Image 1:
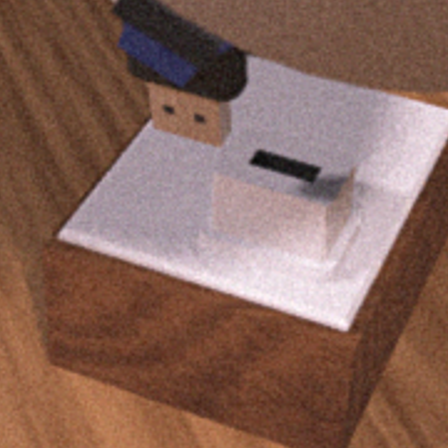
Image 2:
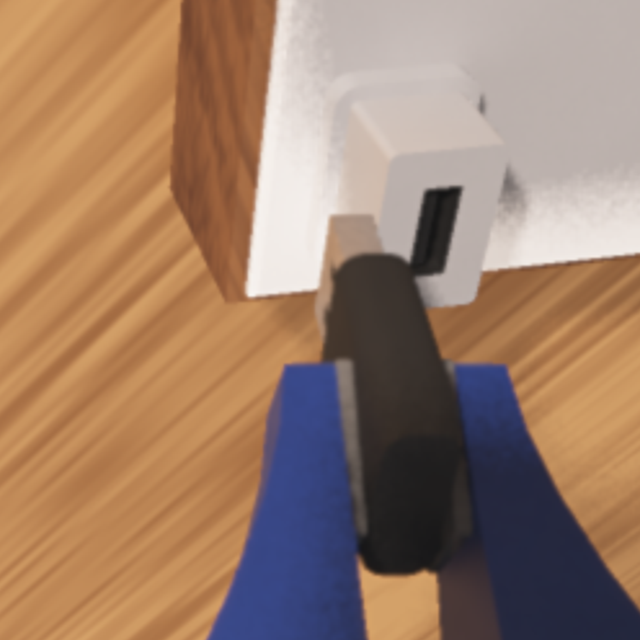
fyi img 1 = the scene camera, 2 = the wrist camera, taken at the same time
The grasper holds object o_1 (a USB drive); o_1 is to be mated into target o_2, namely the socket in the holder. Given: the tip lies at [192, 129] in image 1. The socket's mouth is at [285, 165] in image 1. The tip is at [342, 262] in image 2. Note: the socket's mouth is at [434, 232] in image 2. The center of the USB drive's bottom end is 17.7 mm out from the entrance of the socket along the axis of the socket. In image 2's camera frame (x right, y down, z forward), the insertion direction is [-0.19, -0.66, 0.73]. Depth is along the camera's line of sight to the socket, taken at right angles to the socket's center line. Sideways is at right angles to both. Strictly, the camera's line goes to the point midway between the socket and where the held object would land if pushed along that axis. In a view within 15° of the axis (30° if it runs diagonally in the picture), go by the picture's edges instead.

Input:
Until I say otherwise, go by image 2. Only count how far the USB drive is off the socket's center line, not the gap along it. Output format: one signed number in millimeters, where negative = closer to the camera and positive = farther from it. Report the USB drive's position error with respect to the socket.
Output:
-18.9
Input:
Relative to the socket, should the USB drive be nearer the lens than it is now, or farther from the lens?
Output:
Farther
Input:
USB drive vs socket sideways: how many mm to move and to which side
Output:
9.9 mm, right
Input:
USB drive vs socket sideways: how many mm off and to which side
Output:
9.9 mm, left
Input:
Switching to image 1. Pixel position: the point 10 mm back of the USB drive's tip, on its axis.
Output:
[188, 85]
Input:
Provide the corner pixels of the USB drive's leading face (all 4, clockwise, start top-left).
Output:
[164, 110], [232, 129], [221, 149], [152, 129]
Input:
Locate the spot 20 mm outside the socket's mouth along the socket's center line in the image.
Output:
[292, 71]
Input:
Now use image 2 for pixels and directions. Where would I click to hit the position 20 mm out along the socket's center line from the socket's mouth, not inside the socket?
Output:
[505, 330]
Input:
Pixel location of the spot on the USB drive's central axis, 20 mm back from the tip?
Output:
[375, 382]
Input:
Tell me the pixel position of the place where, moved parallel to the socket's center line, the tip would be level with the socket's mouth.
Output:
[289, 176]
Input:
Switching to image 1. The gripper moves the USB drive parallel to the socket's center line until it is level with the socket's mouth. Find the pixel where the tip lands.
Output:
[190, 213]
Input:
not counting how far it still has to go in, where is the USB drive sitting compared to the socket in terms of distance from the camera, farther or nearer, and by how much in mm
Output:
nearer, 14.3 mm
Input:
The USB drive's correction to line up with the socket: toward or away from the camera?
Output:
Away
